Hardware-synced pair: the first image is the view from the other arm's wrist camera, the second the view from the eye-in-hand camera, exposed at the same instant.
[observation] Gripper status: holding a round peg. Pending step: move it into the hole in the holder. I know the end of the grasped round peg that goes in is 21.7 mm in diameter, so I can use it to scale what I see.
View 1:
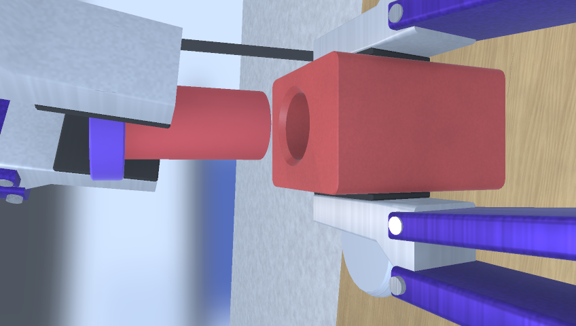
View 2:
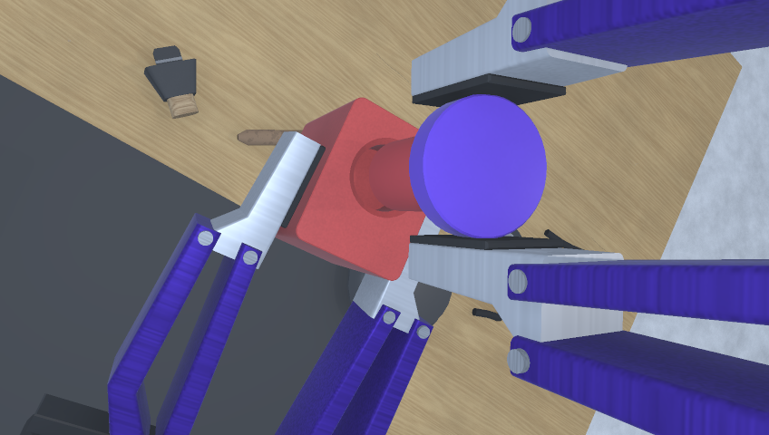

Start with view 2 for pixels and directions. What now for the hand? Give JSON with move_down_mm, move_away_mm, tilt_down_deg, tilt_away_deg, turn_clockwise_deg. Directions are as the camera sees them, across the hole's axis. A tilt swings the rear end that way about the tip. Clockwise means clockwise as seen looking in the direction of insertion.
{"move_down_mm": 0.1, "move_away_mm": 0.3, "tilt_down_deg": 0, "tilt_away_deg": 0, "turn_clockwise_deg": 0}
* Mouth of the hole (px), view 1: [292, 126]
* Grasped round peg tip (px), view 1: [259, 125]
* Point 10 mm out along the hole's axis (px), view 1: [264, 125]
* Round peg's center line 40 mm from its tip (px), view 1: [125, 120]
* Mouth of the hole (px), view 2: [387, 177]
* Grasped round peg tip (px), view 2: [401, 175]
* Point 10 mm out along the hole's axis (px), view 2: [400, 176]
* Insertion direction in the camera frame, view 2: [-0.39, -0.02, 0.92]
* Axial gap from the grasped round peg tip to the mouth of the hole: 11.6 mm
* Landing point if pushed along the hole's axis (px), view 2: [386, 177]
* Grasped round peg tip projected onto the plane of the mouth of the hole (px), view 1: [292, 126]
